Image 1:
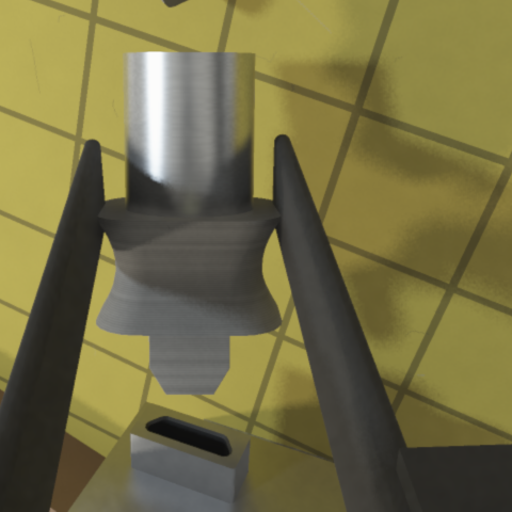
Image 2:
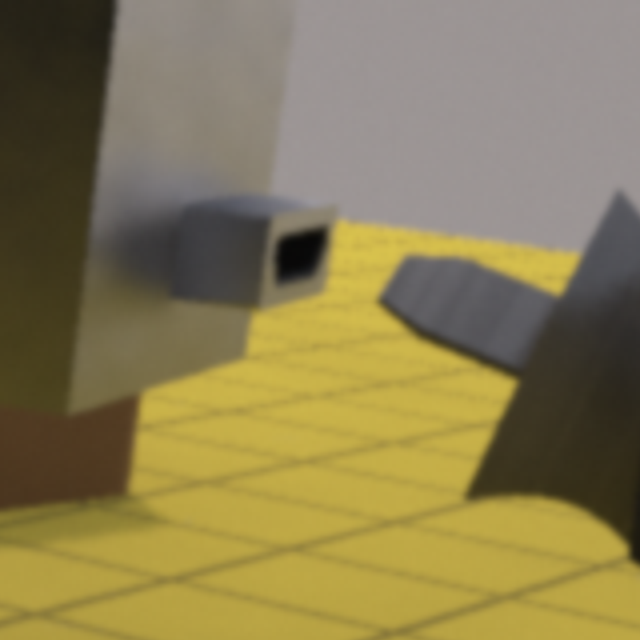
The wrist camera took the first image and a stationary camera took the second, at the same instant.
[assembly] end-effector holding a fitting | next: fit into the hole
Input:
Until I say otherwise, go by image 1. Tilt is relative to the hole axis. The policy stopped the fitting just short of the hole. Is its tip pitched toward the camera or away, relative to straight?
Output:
Its tip is pitched toward the camera.
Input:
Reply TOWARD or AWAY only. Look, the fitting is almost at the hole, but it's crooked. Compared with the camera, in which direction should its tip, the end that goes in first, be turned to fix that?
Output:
AWAY
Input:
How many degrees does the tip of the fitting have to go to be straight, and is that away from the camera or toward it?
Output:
18°, away from the camera
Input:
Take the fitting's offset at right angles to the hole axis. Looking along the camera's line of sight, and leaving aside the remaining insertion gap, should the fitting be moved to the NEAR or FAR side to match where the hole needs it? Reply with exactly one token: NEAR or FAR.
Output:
NEAR
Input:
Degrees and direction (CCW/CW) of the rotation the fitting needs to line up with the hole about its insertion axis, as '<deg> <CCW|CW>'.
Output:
22 CW
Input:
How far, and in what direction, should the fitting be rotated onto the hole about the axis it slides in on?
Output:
22 degrees clockwise
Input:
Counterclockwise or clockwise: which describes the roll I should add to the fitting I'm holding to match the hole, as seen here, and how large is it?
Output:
Clockwise, 22°.
